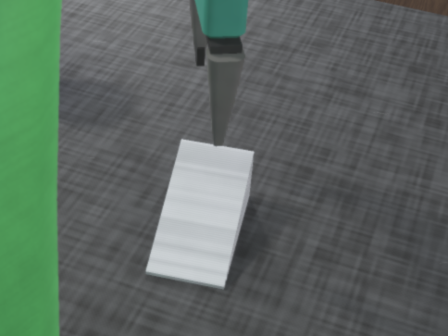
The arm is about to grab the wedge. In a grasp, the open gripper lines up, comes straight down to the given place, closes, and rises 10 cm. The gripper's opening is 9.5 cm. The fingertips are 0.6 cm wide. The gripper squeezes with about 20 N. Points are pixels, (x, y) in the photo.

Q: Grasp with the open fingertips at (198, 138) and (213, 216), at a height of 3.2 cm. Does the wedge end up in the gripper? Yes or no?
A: No
